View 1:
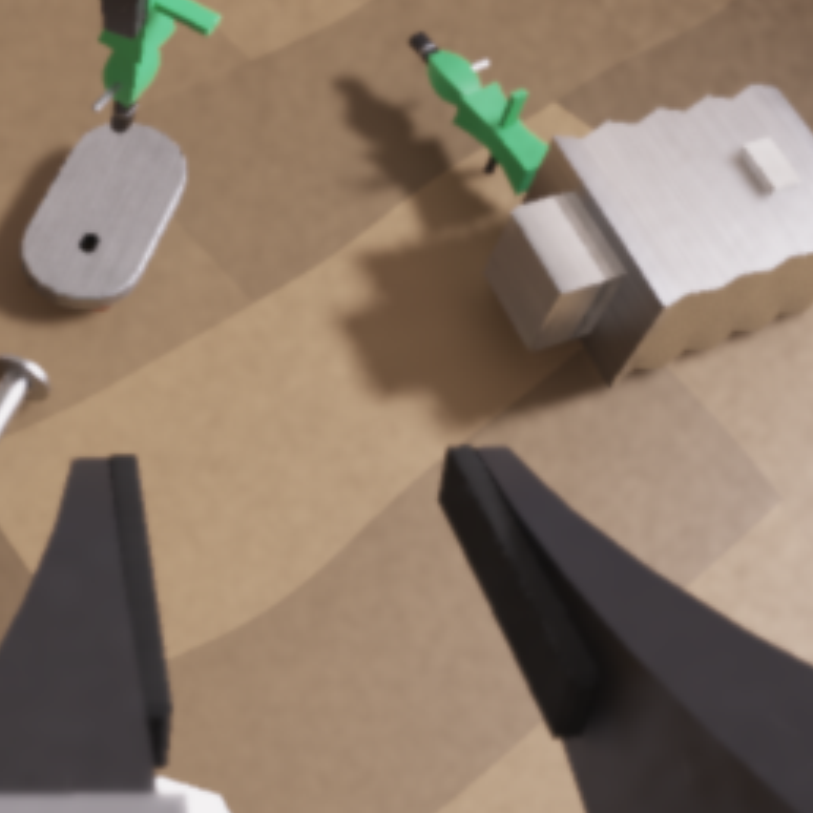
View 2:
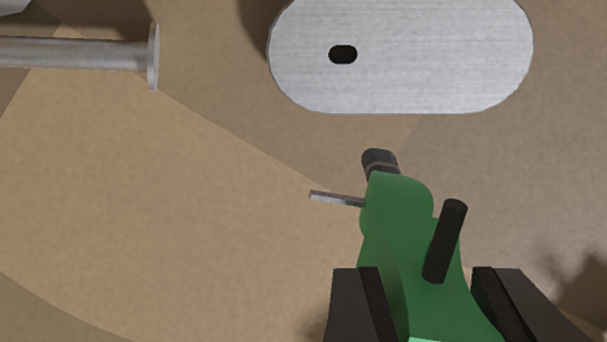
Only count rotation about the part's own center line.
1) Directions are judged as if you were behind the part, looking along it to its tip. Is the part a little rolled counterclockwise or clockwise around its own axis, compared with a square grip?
Clockwise

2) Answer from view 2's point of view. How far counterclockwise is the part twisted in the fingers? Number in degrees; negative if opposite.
-11

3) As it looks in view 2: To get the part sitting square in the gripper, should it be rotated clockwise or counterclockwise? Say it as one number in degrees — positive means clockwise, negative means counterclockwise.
-11
